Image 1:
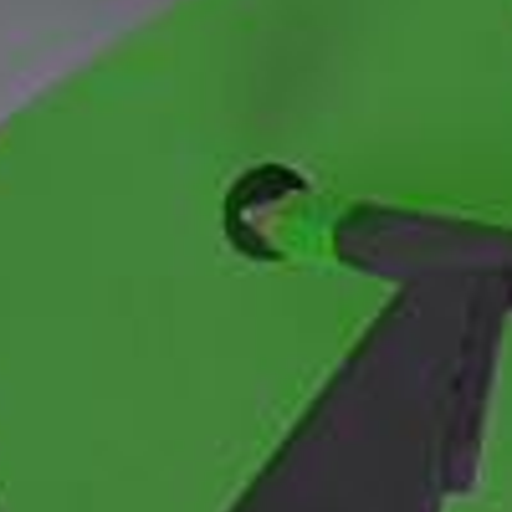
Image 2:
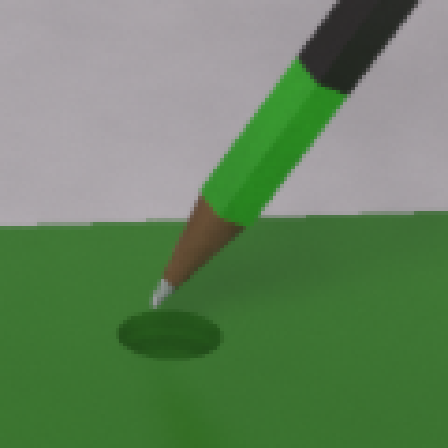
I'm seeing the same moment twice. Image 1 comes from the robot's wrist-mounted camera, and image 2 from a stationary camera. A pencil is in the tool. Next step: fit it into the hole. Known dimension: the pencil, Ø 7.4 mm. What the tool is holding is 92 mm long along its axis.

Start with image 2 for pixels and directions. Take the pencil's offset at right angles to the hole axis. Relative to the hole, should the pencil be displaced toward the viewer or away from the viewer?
Toward the viewer

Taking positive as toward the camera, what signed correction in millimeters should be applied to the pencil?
+1.2 mm

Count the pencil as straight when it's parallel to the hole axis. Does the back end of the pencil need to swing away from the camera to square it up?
Yes

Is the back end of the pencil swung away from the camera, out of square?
No
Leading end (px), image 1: (245, 212)
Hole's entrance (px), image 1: (268, 212)
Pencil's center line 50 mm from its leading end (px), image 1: (424, 251)
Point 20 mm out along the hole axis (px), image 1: (235, 230)
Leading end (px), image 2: (153, 304)
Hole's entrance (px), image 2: (170, 334)
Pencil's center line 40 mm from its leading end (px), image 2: (354, 33)
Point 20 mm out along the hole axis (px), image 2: (177, 160)
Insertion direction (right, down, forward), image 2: [-0.06, 0.91, 0.41]
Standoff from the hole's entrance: 2.8 mm
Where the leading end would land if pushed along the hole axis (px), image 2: (152, 328)
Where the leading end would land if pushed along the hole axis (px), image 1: (249, 210)

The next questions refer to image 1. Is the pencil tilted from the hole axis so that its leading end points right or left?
Left
